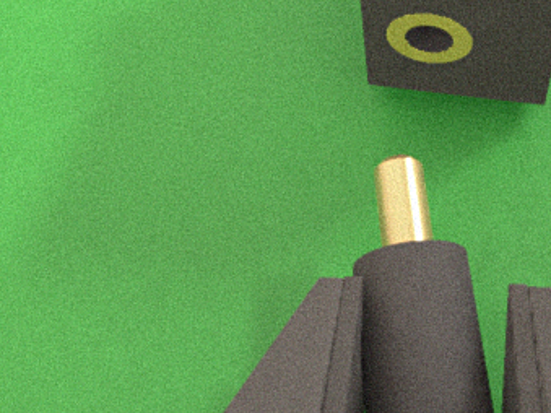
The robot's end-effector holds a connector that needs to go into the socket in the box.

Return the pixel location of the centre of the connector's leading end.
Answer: (397, 162)

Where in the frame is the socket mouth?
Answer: (429, 38)

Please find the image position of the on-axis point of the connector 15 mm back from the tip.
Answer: (415, 301)

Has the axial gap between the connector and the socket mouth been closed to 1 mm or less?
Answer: no

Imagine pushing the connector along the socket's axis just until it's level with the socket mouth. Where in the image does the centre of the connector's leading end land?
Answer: (415, 44)

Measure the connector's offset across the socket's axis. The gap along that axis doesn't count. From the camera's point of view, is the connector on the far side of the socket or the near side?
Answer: The far side

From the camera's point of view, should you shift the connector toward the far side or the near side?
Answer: The near side

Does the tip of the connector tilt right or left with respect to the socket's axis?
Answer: left

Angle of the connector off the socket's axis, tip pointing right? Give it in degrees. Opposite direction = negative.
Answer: -15.2
